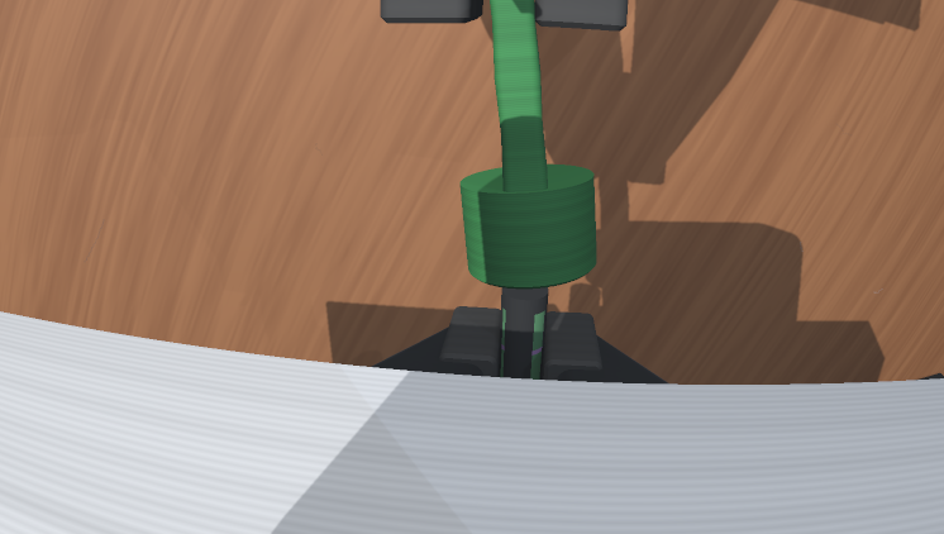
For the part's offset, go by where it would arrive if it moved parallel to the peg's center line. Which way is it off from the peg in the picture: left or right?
Right
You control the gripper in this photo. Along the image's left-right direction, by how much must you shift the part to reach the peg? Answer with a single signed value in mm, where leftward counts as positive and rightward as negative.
+0.7 mm
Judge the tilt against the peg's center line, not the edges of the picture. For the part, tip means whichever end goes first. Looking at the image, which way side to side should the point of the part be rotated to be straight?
Left
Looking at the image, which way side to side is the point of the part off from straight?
Right
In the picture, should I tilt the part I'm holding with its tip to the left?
Yes
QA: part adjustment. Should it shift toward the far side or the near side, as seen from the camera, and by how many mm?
Far side, 19.4 mm
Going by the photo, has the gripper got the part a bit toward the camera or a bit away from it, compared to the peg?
A bit toward the camera, 19.4 mm.
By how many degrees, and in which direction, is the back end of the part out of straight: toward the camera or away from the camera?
5°, away from the camera
